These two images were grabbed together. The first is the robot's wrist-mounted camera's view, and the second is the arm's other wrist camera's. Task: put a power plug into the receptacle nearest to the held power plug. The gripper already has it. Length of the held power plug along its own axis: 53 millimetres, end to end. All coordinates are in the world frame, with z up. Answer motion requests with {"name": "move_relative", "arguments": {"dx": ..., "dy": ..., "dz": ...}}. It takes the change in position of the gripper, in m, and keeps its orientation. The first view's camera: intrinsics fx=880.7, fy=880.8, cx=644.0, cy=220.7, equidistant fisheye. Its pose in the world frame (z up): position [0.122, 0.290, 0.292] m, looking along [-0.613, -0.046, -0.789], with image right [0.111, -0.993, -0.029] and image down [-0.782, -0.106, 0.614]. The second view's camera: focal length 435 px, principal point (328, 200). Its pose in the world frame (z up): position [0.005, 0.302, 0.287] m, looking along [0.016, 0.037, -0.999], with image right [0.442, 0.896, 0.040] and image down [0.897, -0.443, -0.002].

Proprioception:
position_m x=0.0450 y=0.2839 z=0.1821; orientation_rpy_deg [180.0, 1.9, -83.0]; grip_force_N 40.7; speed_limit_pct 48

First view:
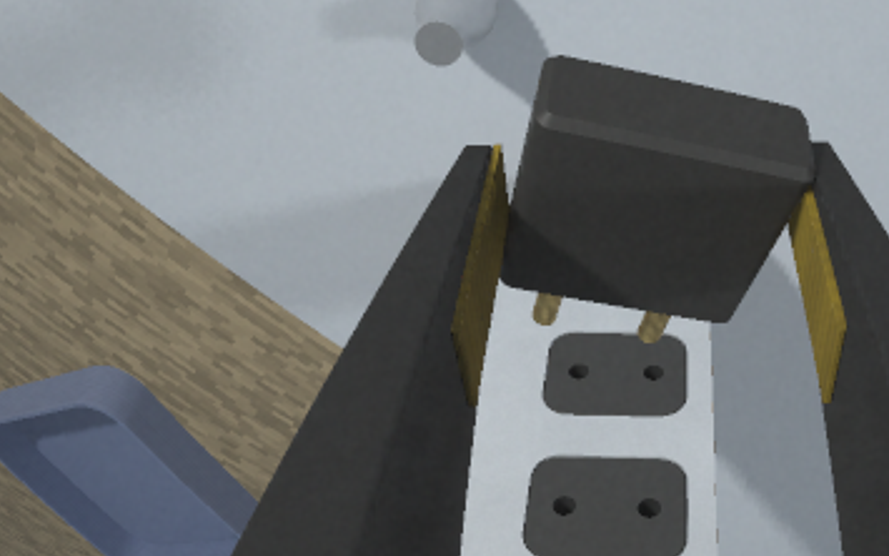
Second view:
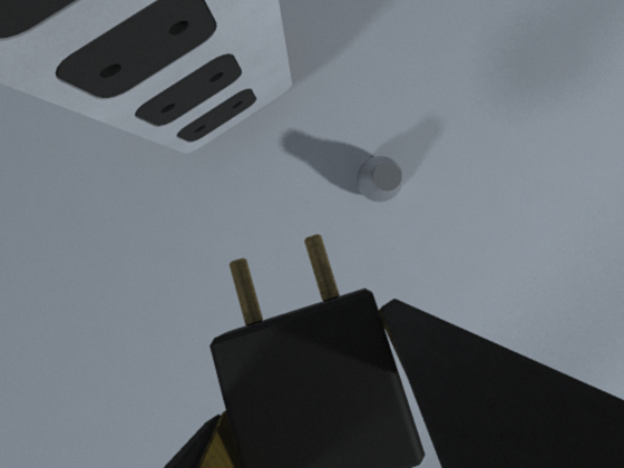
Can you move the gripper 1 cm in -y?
{"name": "move_relative", "arguments": {"dx": 0.0000, "dy": -0.0100, "dz": 0.0000}}

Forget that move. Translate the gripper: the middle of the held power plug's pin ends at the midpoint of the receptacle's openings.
{"name": "move_relative", "arguments": {"dx": -0.0559, "dy": -0.0064, "dz": 0.0010}}
